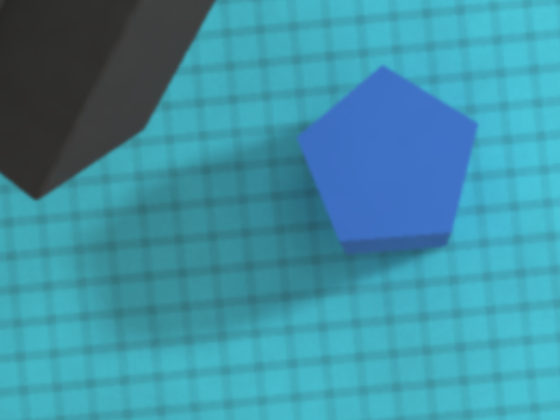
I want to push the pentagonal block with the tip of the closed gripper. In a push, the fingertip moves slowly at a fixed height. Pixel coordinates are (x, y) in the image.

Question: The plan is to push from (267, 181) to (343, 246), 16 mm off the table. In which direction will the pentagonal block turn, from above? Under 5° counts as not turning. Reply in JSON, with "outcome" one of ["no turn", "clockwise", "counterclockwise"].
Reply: {"outcome": "counterclockwise"}
